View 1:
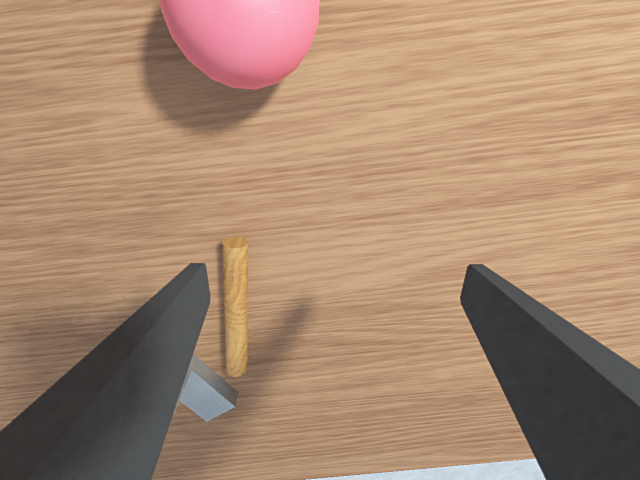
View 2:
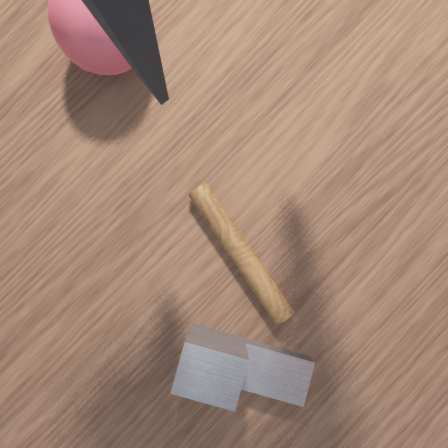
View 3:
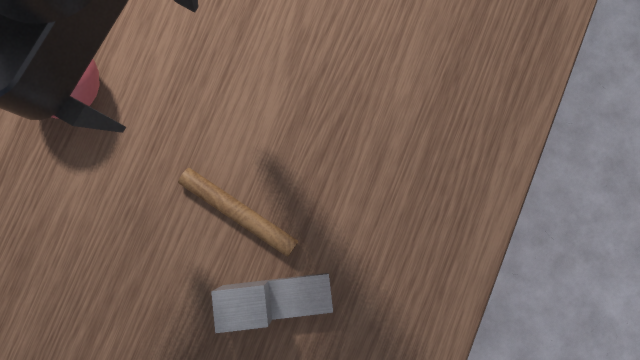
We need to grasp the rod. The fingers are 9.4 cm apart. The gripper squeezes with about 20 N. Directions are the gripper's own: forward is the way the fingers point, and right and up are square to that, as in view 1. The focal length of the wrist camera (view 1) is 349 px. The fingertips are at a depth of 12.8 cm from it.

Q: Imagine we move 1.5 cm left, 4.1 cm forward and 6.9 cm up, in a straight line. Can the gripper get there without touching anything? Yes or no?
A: Yes
